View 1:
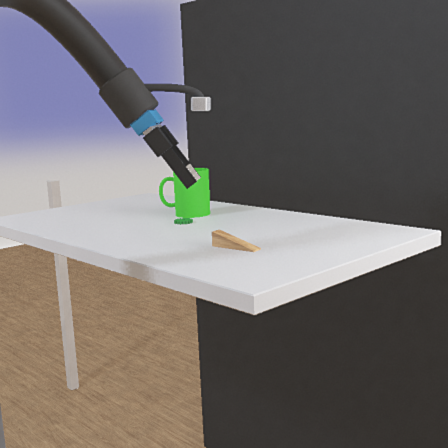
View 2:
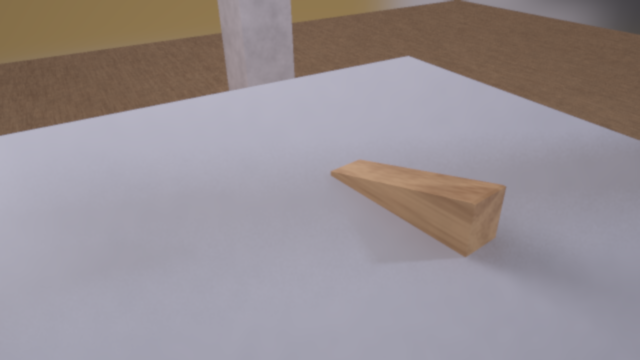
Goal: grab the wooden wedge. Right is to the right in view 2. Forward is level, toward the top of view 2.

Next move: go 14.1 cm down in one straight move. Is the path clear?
No
